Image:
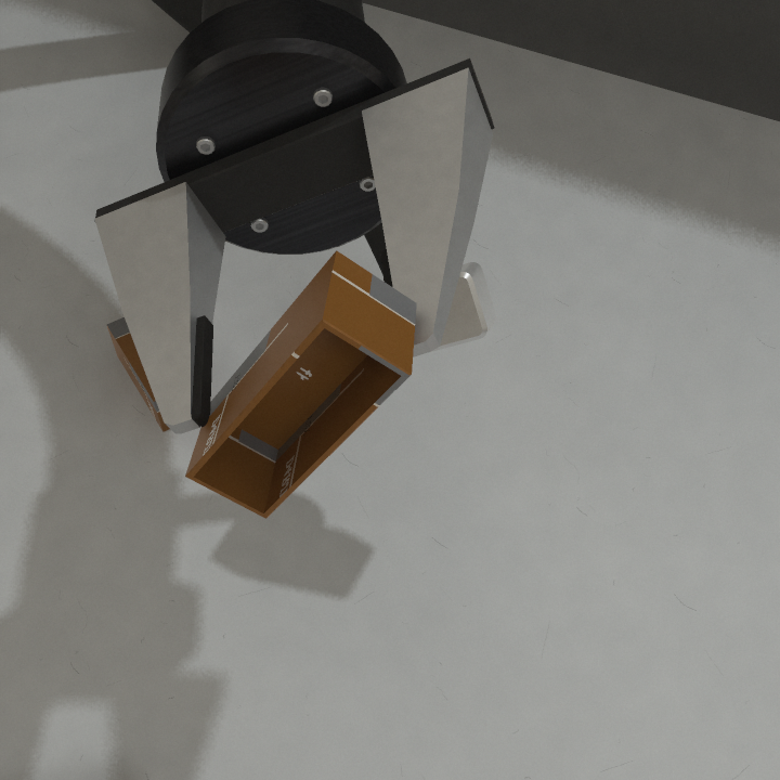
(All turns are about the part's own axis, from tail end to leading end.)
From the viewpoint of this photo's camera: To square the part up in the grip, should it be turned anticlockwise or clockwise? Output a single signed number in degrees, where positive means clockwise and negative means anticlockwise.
+31
